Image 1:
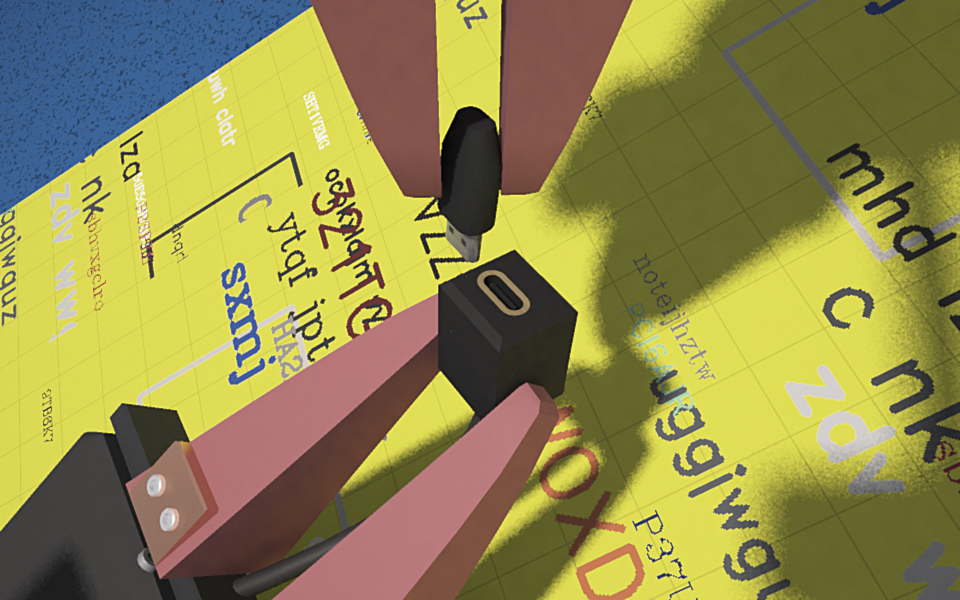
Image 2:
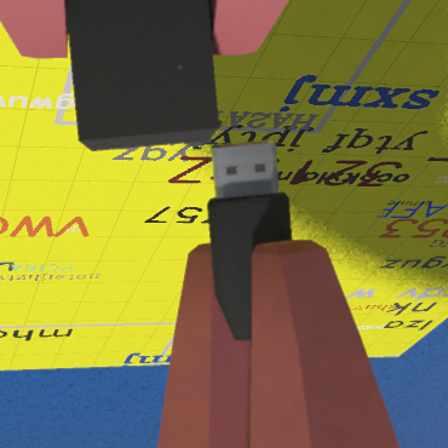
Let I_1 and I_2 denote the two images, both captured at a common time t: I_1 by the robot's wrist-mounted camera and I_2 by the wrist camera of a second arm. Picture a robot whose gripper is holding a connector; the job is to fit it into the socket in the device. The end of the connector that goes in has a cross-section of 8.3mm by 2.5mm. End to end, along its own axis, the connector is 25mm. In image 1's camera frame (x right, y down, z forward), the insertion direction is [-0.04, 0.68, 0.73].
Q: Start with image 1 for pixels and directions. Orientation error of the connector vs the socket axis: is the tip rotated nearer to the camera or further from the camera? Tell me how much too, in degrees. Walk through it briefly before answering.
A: Tip at [462, 248]
20 mm back along its center line: [472, 149]
If it were straight, that would be at [465, 152]
The difference has a component of 3.4 px further from the camera
At about 4.1 px/mm, that's 3.4 / 4.1 = 0.8 mm
Its back end leans asin(0.8 / 20) = 2° that way, so its tip points nearer to the camera
=> Nearer, 2°
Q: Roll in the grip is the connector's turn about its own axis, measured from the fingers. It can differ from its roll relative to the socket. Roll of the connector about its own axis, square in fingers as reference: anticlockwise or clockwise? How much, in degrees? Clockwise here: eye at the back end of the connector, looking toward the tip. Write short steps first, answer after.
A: Across its tip, its midline runs from [455, 251] to [468, 246]
Square in the fingers, that would run from [454, 248] to [469, 248]
So it's rolled about 32° anticlockwise
=> Anticlockwise, 32°
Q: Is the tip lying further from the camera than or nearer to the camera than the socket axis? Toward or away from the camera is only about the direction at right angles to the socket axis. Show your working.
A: Image 1: tip at [462, 248], socket at [503, 292]
Image 2: tip at [243, 142], socket at [154, 145]
Let g be the gap along the axis, d the offset away from image 1's camera, and s the offset to the right in image 1
s ≈ -7.2 mm
In image 1 it looks 6.7 mm out along the axis: 0.69 g + 0.73 d + 0.03 s = 6.7
In image 2 it looks 0.7 mm out along the axis: 1.0 g = 0.7
Solving: g = 0.7 mm, d = 8.8 mm
=> Further
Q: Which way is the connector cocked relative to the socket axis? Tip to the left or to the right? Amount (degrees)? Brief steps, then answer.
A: Tip at [462, 248]
20 mm back along its center line: [472, 149]
If it were straight, that would be at [465, 152]
The difference has a component of 7.1 px to the right
At about 6.66 px/mm, that's 7.1 / 6.66 = 1.1 mm
Its back end leans asin(1.1 / 20) = 3° that way, so its tip points to the left
=> Left, 3°
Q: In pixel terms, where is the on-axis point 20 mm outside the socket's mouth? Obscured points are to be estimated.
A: [511, 197]
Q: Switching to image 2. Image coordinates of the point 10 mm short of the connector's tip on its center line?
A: [249, 219]
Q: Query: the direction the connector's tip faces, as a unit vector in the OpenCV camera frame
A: [-0.09, -0.99, -0.13]
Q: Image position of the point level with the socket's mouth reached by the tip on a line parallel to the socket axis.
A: [242, 137]
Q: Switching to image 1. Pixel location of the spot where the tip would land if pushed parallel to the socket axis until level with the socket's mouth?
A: [462, 251]
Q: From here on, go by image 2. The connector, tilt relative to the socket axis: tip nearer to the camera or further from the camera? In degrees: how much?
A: Nearer, 4°
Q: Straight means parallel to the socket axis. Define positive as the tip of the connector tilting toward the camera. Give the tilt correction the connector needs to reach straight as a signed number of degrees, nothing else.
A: -4
